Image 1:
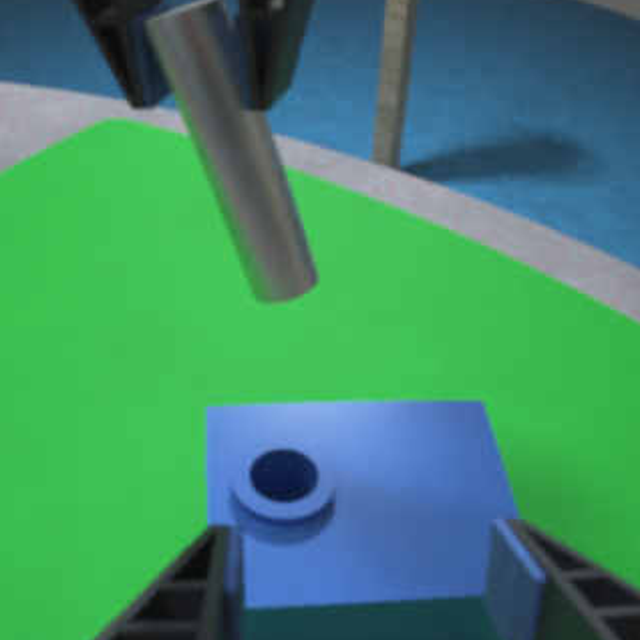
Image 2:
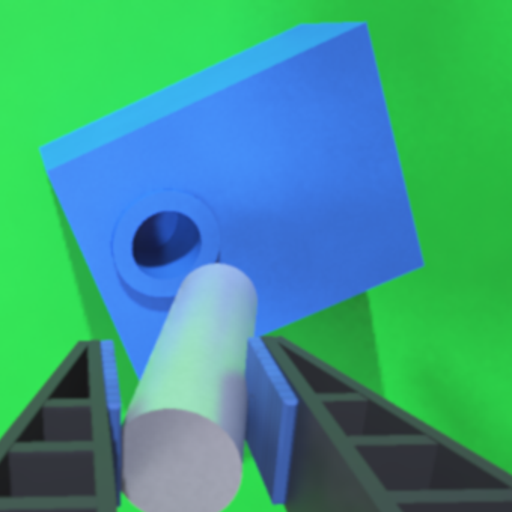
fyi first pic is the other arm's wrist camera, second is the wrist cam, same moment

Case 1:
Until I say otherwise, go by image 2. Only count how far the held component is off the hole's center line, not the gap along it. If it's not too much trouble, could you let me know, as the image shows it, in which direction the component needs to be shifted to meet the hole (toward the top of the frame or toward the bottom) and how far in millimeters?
Toward the bottom of the frame, 5 mm
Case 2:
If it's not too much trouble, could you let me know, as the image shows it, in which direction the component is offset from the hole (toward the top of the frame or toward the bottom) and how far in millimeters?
Toward the top of the frame, 5 mm
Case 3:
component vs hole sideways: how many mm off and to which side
3 mm, left
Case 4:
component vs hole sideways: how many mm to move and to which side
3 mm, right
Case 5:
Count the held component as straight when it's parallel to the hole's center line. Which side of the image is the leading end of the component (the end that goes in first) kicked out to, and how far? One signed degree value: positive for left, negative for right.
-19°
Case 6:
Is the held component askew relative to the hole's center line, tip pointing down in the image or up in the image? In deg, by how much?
down, 1°
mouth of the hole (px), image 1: (283, 475)
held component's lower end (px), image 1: (285, 284)
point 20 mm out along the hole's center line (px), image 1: (286, 422)
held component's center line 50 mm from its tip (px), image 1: (200, 54)
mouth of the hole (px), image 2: (166, 245)
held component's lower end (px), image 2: (216, 302)
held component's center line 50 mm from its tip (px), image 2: (184, 428)
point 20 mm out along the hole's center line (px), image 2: (184, 268)
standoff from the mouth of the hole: 0.056 m
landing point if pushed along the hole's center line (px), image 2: (157, 227)
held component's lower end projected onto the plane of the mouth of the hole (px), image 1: (280, 459)
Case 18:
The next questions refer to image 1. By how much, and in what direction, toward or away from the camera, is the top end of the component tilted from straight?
7° away from the camera
